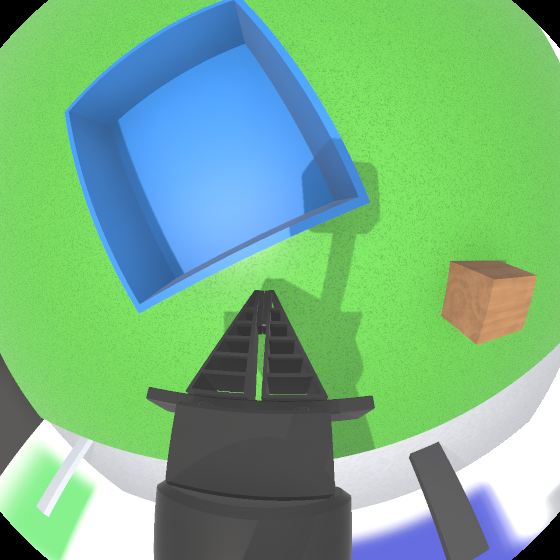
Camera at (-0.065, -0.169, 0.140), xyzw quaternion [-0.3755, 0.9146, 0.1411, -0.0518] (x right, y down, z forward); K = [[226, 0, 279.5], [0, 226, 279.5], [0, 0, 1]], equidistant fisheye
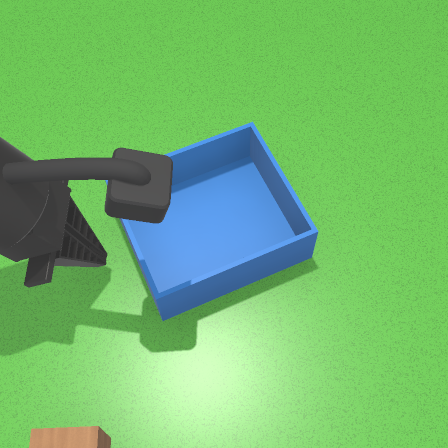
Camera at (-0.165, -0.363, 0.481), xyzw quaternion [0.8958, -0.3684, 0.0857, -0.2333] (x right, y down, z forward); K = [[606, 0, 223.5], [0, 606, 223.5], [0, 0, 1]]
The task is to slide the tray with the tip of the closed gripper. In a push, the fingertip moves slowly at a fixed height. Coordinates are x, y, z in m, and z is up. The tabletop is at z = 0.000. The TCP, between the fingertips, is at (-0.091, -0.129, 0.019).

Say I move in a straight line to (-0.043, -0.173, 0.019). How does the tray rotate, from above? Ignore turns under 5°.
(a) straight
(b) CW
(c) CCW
c
